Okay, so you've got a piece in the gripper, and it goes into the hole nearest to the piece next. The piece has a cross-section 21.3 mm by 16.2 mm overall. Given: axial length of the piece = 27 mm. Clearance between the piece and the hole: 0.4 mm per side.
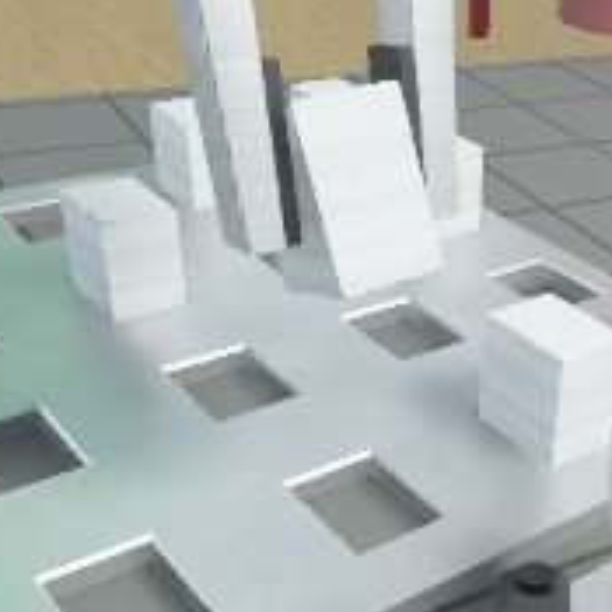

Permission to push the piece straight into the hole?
Not yet. Swing the piece's top 14.5° to the right and 17.0° nearer to the camera, pivoting on its bottom. Twist it 5.6° anticlockwise, as seen from its top. Then guide it straight in.

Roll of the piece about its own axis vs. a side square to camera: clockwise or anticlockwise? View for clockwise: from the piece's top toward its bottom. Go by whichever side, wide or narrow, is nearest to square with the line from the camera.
Anticlockwise
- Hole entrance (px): (365, 498)
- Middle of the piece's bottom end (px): (364, 282)
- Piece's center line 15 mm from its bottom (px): (337, 183)
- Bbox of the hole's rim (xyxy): [287, 452, 444, 551]
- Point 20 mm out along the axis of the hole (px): (364, 399)
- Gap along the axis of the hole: 40.6 mm
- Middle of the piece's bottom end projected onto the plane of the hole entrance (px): (365, 498)
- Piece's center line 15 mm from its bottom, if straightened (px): (363, 187)
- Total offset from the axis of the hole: 0.0 mm
